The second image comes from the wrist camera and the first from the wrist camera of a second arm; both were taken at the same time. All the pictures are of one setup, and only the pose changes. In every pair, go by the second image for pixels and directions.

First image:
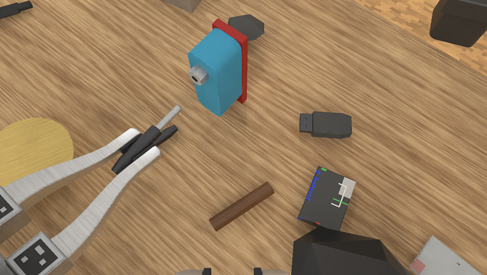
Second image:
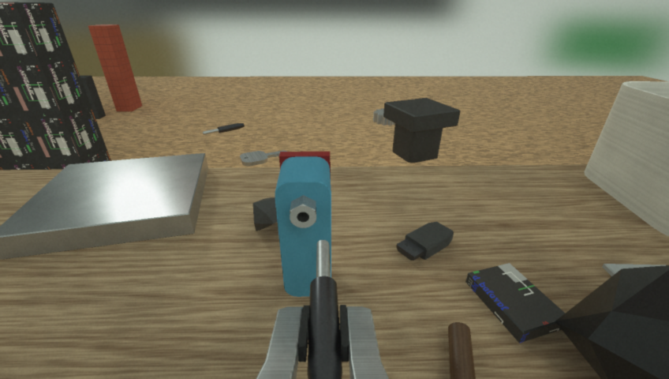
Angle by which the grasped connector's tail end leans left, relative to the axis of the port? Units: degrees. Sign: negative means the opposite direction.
0
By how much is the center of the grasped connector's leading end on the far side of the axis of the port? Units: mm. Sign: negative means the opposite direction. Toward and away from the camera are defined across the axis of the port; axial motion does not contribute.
-4

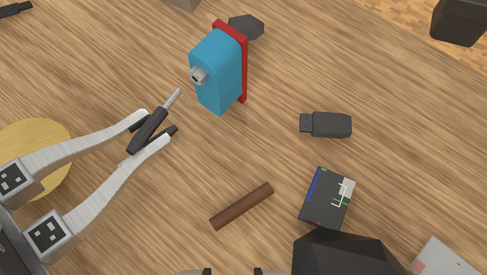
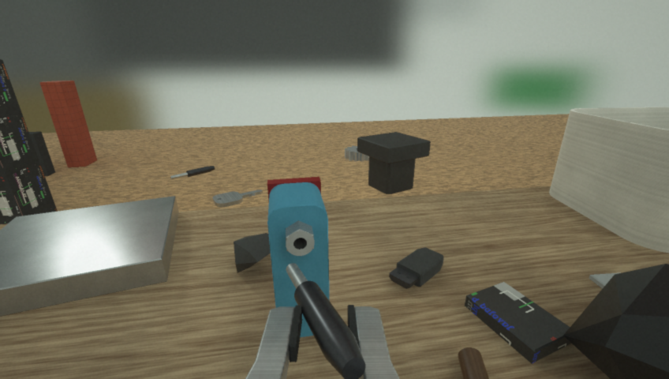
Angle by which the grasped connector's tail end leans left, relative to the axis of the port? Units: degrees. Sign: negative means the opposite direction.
-12
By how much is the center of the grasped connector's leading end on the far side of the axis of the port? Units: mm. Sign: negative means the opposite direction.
3

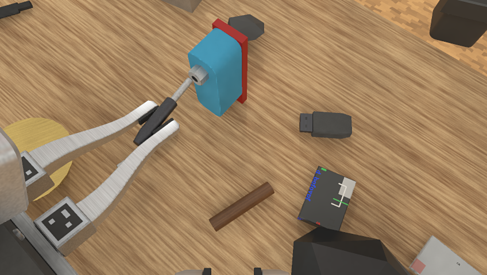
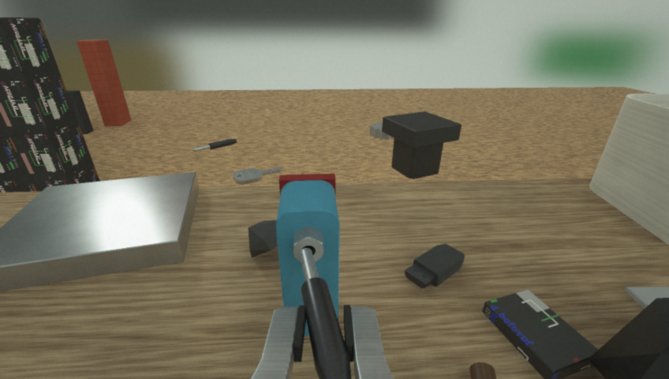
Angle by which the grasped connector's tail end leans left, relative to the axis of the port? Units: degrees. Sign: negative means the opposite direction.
-8
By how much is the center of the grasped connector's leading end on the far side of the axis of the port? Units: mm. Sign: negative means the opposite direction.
-2

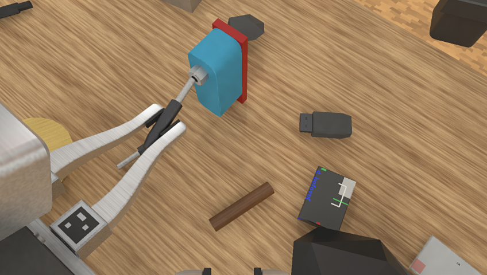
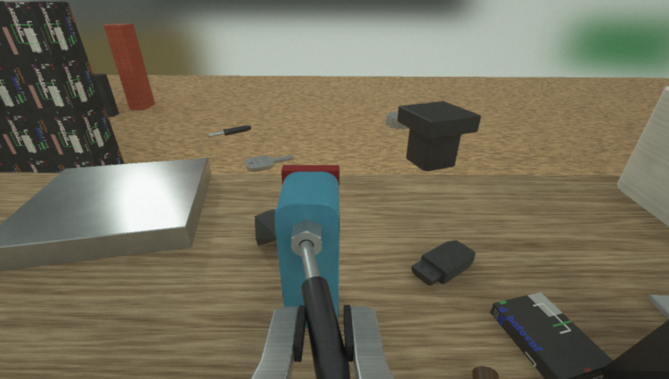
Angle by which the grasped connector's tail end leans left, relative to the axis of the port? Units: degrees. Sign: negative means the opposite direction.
-11
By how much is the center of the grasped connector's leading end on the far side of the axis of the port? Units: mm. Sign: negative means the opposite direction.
-1

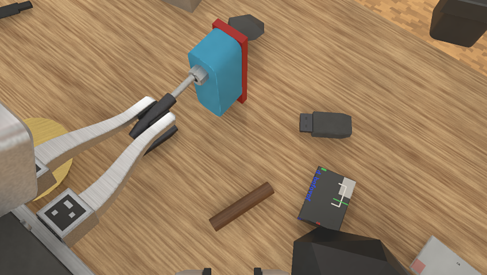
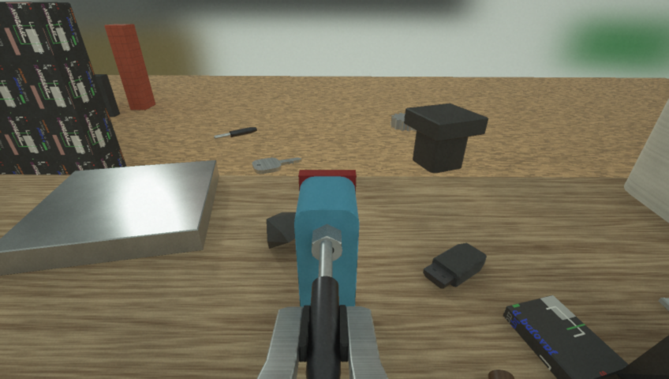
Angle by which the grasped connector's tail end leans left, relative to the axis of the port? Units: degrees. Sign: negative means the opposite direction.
0
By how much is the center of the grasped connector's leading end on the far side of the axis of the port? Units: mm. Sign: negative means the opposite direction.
-3
